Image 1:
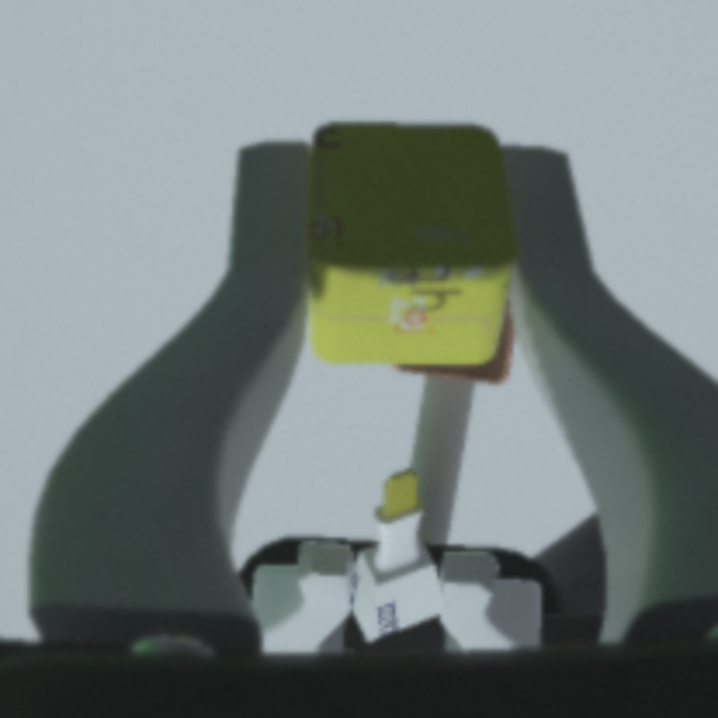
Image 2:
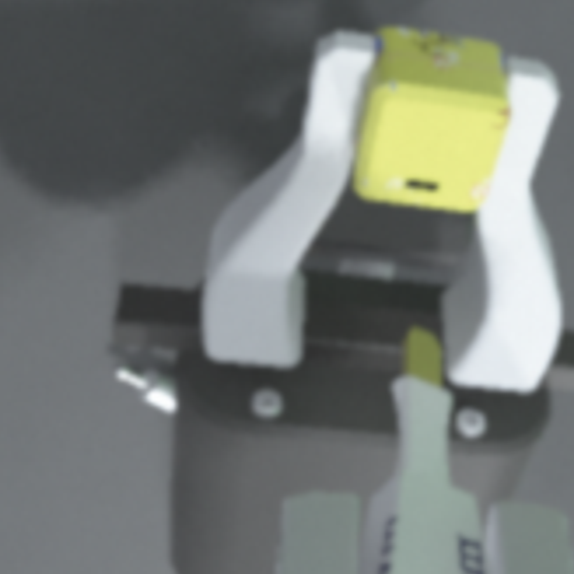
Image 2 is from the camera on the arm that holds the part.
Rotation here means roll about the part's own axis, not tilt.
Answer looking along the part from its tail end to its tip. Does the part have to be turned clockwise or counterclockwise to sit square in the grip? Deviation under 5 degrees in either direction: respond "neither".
Counterclockwise
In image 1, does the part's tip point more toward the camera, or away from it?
Toward
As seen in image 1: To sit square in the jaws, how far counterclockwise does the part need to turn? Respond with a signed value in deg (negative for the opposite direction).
-27
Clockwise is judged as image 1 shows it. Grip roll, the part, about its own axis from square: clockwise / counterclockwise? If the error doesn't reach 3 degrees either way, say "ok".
Counterclockwise
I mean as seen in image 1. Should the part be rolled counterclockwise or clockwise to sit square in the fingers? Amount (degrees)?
Clockwise, 27 degrees
